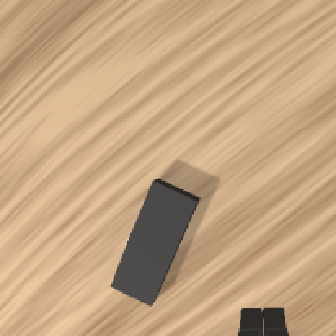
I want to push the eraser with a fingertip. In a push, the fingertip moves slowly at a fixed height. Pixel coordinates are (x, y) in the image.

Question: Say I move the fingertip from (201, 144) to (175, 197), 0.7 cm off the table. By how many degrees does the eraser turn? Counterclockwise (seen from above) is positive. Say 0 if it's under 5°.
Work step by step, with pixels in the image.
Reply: In the image, it goes mostly down.
The center of mass is at (154, 242).
The push's line passes through the center of mass.
Pushing down, through the center of mass, slides it with almost no turn.
Answer: 0
